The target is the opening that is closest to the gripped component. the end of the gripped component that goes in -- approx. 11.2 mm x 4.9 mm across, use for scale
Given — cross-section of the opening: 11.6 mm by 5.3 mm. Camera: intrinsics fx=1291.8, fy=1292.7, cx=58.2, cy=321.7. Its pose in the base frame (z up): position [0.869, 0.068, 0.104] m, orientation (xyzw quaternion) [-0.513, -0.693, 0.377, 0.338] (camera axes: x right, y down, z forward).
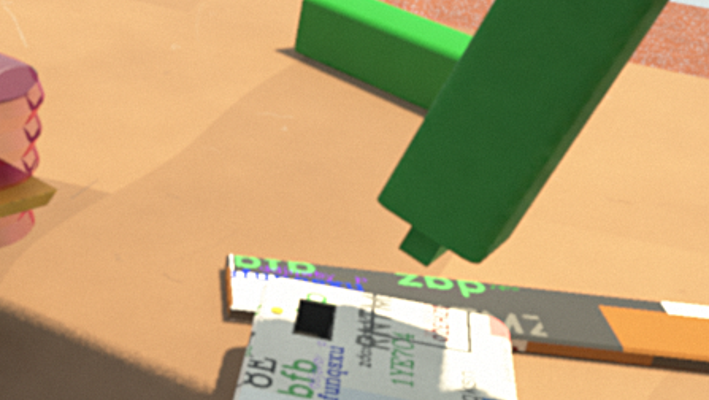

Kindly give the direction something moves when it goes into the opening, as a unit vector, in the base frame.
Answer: [0.00, 0.00, -1.00]
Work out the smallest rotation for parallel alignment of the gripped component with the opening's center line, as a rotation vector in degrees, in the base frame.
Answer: [17, -1, 0]
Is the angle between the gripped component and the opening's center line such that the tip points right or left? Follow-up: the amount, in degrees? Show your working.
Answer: Tip at [424, 249]
30 mm back along its center line: [541, 64]
If it were straight, that would be at [475, 43]
The difference has a component of 69.9 px right
At about 7.98 px/mm, that's 69.9 / 7.98 = 8.8 mm
Its top leans asin(8.8 / 30) = 17° that way, so its tip points left
So: 17° left
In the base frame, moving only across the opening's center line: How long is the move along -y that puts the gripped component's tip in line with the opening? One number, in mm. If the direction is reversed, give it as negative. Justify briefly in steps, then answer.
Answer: Move right ≈ -13.1 mm, along [0.05, 1.00, 0.00]
Move to the far side ≈ -0.8 mm, along [-1.00, 0.05, 0.00]
y: -13.1 × 1.0 + -0.8 × 0.05 = -13.1 mm
So: 13.1
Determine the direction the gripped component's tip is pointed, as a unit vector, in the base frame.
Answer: [-0.02, -0.29, -0.96]
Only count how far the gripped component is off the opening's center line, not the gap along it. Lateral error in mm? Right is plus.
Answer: 13.1 mm
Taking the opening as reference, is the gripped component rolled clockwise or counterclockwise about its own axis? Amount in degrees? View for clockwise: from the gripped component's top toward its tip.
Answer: 20° clockwise
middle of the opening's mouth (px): [314, 318]
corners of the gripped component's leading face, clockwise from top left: [398, 249], [423, 231], [450, 248], [426, 267]
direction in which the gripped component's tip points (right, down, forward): [-0.36, 0.77, 0.53]
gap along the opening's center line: 14.2 mm
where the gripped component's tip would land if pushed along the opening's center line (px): [403, 335]
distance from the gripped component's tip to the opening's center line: 13.1 mm
